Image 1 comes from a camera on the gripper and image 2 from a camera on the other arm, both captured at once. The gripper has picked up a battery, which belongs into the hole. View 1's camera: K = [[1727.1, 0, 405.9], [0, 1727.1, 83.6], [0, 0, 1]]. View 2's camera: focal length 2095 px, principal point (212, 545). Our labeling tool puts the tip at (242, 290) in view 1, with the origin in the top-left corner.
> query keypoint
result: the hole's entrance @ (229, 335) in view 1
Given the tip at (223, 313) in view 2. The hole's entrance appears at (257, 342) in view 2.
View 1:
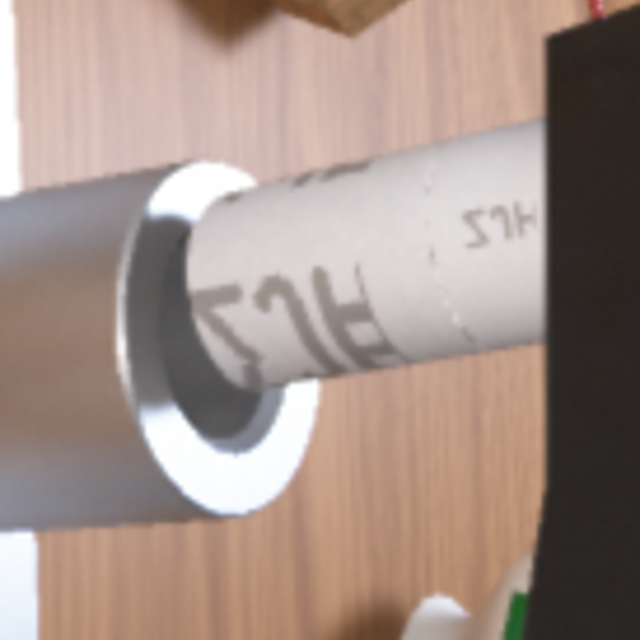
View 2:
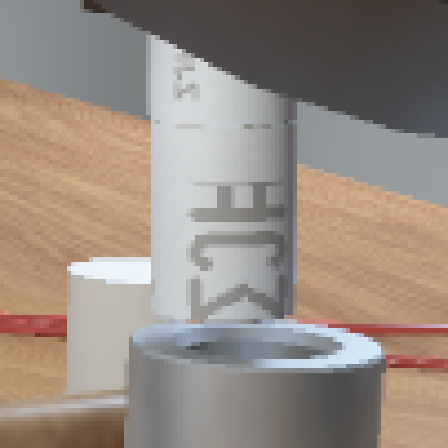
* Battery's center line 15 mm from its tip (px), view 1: (428, 253)
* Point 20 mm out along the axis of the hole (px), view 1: (478, 304)
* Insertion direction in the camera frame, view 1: [-0.88, 0.17, 0.44]
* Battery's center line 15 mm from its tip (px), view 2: (223, 160)
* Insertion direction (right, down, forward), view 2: [-0.05, 0.96, 0.28]
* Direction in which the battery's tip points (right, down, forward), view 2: [0.00, 0.96, 0.27]
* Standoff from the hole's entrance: 2.7 mm
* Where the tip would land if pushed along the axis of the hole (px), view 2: (222, 340)
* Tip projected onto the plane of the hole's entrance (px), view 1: (210, 295)
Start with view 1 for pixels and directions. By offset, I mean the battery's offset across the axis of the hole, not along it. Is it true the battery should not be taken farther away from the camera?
No
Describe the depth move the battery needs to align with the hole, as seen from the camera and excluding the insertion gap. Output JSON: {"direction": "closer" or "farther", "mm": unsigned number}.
{"direction": "farther", "mm": 1.8}
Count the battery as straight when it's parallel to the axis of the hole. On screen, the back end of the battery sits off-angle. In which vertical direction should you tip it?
Down
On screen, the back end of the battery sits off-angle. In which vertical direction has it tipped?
Up
